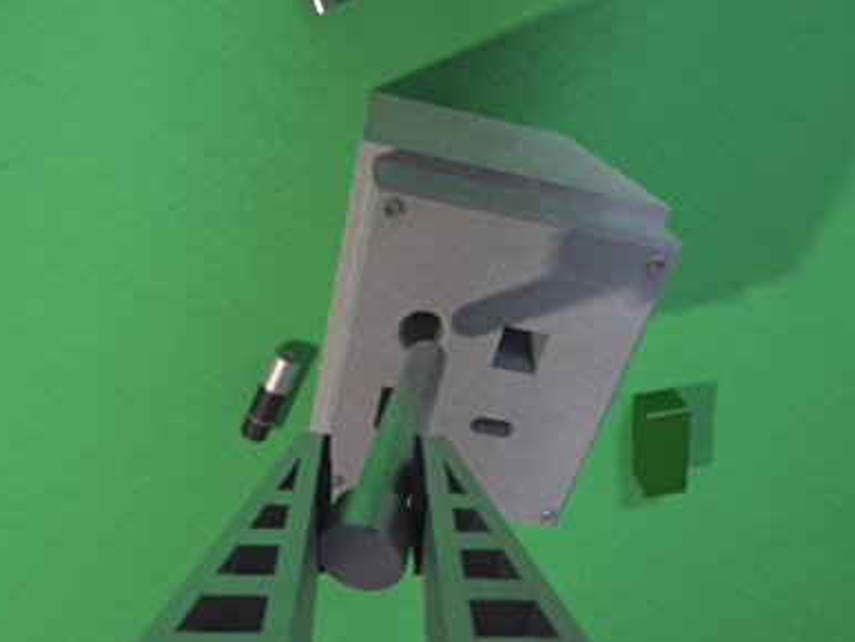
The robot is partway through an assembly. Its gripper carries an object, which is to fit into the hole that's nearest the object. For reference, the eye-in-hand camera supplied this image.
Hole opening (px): [423, 332]
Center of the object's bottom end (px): [427, 358]
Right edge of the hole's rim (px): [444, 329]
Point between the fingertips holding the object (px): [371, 470]
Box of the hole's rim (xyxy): [401, 312, 444, 352]
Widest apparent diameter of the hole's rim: 44 px
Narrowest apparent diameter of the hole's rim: 39 px
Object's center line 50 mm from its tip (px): [380, 498]
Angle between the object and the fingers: 13 deg
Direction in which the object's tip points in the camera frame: [0.21, -0.53, 0.82]
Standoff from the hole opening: 12.4 mm
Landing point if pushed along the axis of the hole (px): [424, 335]
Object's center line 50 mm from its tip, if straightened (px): [444, 496]
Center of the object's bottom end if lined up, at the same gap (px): [425, 355]
